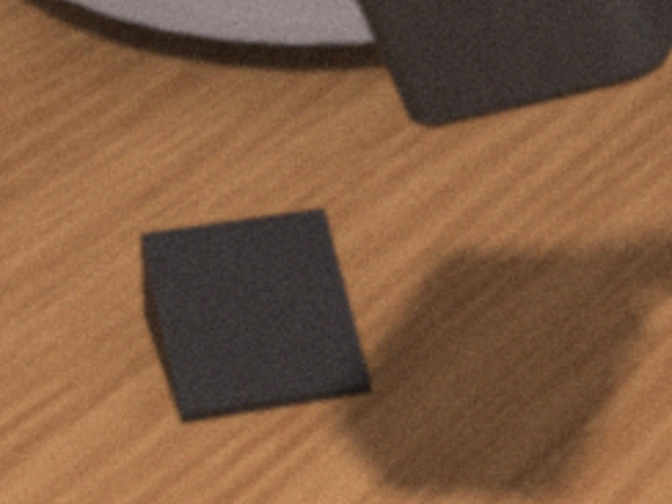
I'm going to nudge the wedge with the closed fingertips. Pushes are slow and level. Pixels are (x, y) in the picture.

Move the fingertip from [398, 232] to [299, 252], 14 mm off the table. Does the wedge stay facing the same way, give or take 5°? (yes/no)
no
